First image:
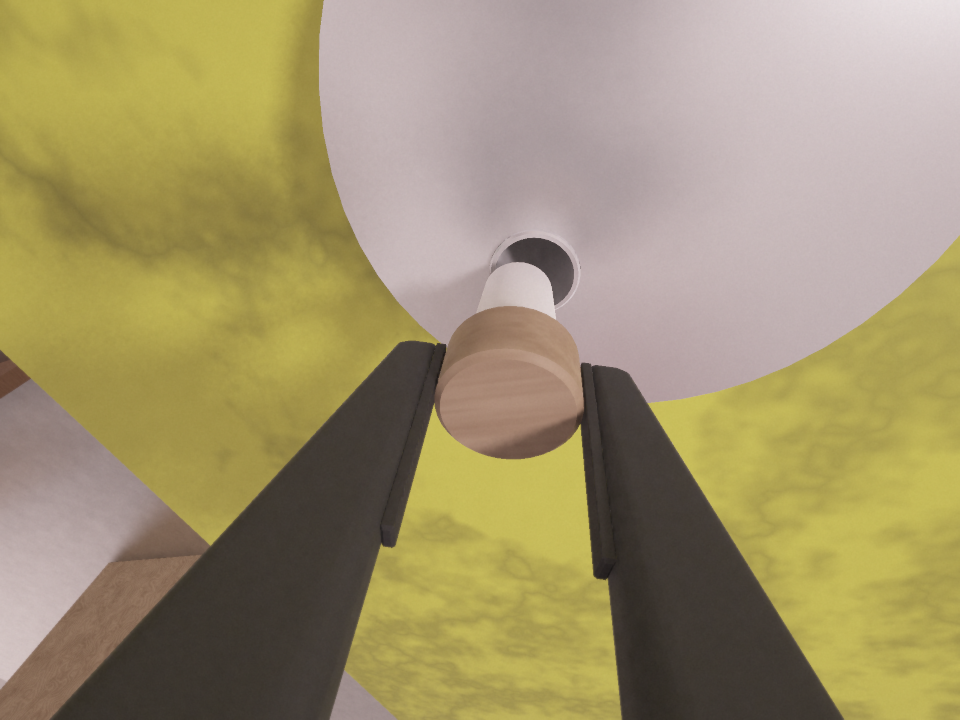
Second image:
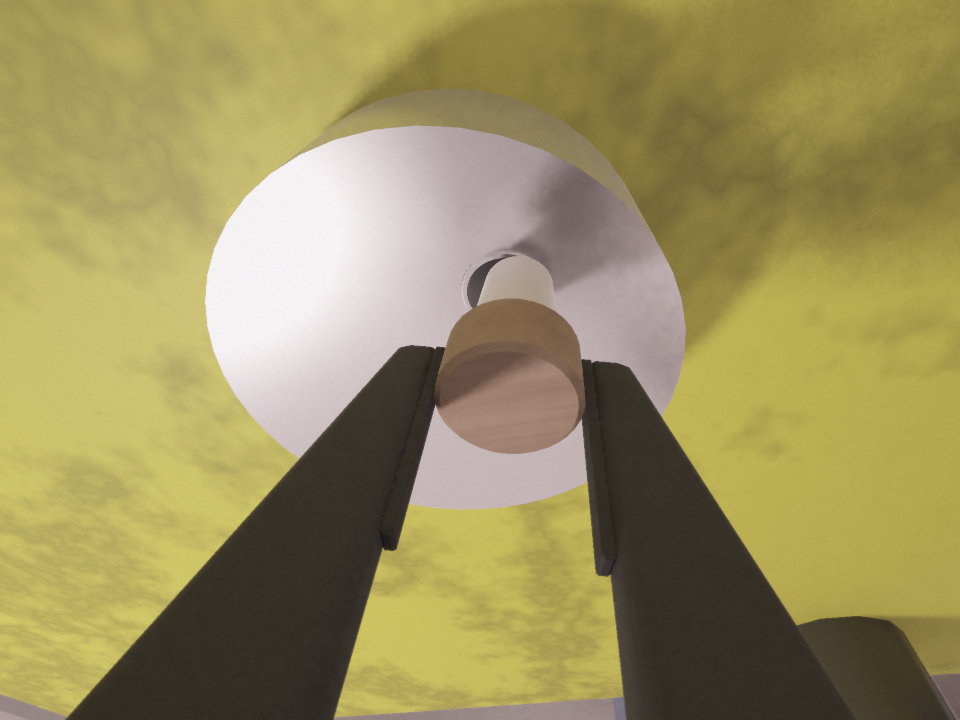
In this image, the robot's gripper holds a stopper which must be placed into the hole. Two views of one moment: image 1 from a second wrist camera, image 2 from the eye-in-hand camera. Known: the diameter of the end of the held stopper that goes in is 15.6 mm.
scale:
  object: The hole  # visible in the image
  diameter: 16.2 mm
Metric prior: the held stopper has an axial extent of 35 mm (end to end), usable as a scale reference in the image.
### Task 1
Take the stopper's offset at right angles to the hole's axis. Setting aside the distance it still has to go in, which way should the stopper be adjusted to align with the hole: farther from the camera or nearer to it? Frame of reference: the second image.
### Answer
Farther
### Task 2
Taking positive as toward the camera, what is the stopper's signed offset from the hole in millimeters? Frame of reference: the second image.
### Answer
+3 mm
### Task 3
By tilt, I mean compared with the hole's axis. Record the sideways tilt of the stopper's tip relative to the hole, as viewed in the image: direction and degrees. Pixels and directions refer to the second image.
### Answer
Right, 3°
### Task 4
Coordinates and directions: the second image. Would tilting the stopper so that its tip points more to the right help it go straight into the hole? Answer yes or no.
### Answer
no
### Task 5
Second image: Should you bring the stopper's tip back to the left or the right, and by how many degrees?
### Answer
The left, 3°
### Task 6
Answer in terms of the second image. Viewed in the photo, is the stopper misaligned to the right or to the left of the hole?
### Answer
Right
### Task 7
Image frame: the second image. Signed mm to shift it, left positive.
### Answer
3 mm
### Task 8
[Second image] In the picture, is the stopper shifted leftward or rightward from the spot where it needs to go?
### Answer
It's shifted rightward.
